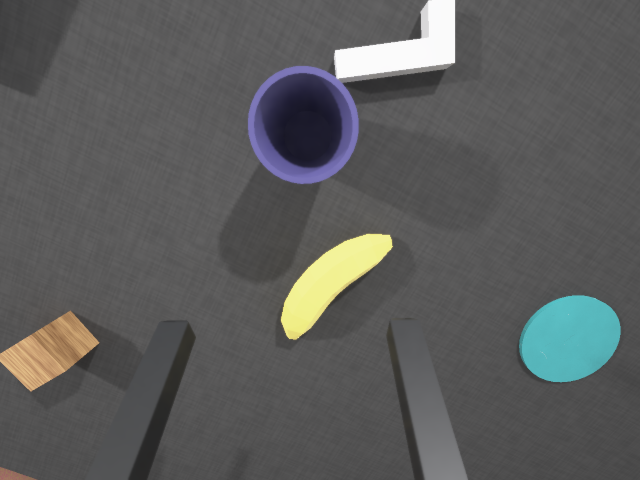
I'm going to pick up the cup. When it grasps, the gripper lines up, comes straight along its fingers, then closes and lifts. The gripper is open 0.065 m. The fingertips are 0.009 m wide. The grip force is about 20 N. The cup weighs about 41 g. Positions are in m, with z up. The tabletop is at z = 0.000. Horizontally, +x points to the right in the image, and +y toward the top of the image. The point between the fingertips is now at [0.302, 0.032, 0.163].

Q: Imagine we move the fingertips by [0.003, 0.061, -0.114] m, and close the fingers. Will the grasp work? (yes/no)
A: yes

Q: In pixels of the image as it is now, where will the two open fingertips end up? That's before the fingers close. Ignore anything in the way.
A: [258, 147] and [359, 146]

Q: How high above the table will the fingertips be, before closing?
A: 0.050 m
